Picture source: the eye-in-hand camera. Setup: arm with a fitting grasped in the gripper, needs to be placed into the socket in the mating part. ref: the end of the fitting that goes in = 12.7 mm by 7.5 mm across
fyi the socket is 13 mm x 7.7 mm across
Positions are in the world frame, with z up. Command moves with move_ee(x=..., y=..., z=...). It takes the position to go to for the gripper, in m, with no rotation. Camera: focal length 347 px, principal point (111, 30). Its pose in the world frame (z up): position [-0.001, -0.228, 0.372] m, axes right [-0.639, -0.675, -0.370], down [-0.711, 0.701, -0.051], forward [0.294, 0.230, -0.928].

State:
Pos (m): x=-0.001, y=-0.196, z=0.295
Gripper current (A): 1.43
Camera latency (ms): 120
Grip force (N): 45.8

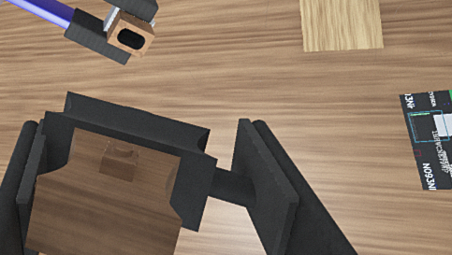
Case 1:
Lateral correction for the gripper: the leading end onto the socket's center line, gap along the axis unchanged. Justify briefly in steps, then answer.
Now at x=-0.001, y=-0.196, z=0.295
Move by x=-0.004, y=0.000, z=-0.002
x: -0.001 - 0.004 = -0.005
y: -0.196 + 0.000 = -0.196
z: 0.295 - 0.002 = 0.293
Answer: move_ee(x=-0.005, y=-0.196, z=0.293)
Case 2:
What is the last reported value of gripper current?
1.43 A
